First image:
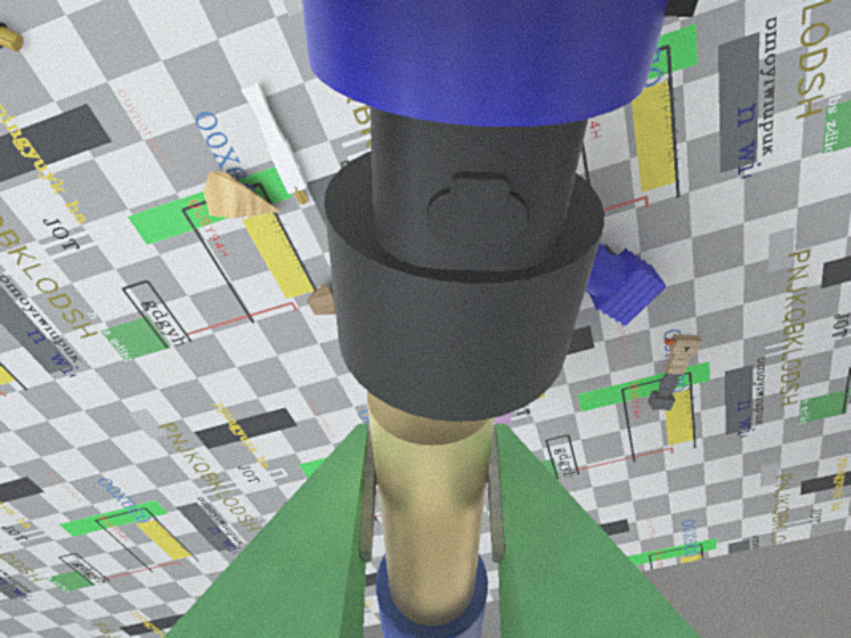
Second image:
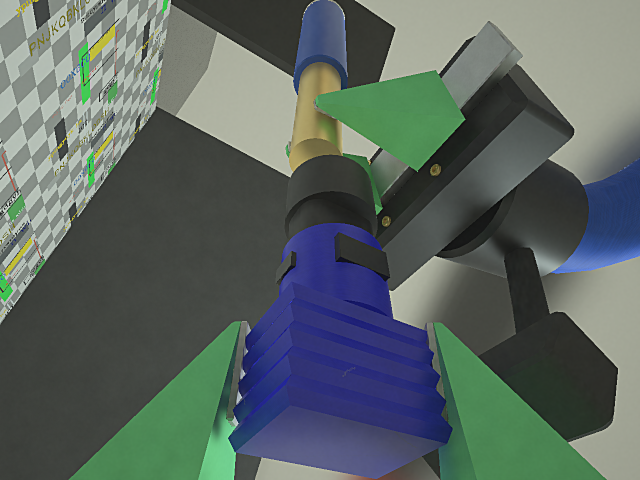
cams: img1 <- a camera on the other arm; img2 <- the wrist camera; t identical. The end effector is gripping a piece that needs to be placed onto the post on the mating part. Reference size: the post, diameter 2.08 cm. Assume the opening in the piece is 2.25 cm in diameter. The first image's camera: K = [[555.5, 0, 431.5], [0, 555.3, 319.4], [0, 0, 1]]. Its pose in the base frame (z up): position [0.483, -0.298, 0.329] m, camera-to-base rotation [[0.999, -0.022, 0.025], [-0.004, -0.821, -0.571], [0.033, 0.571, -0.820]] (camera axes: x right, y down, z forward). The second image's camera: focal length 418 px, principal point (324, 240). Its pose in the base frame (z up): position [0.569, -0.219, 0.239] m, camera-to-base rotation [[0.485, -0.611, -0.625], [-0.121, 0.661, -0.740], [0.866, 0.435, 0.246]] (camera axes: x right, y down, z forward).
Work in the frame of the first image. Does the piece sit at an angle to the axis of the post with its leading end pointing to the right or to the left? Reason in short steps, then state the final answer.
Leading end at (452, 331)
30 mm back along its center line: (472, 108)
If it were straight, that would be at (459, 105)
The difference has a component of 12.1 px to the right
At about 10.33 px/mm, that's 12.1 / 10.33 = 1.2 mm
Its back end leans asin(1.2 / 30) = 2° that way, so its leading end points to the left
So: left
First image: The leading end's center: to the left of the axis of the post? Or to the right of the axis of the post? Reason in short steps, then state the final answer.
Leading end at (452, 331), post at (432, 391)
Gap along the axis ≈ 17.5 mm
Pushed straight on, it lands at (449, 415)
Its miss has a component of 17.9 px to the right
Scale that way ≈ 6.36 px/mm
Offset = 17.9 / 6.36 = 2.8 mm
So: right
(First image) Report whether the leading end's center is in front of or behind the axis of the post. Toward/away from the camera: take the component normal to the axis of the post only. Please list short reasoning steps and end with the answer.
The first image: leading end at (452, 331), post at (432, 391)
The second image: leading end at (329, 190), post at (315, 161)
Let g be the gap along the axis, d the offset away from the first image's camera, and s the offset to the right in the first image
s ≈ 2.8 mm
In the first image it looks 7.9 mm out along the axis: 0.66 g + 0.75 d - 0.02 s = 7.9
In the second image it looks 9.7 mm out along the axis: 0.57 g - 0.4 d - 0.72 s = 9.7
Solving: g = 17.3 mm, d = -4.6 mm
So: in front
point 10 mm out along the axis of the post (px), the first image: (432, 347)
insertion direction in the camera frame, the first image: [0.00, 0.75, 0.66]
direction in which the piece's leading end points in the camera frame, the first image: [-0.04, 0.74, 0.68]
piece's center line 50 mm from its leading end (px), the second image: (334, 302)
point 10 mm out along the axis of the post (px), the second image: (315, 177)
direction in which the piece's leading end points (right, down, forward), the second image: [-0.02, -0.69, 0.72]
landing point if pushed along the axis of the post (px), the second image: (330, 162)
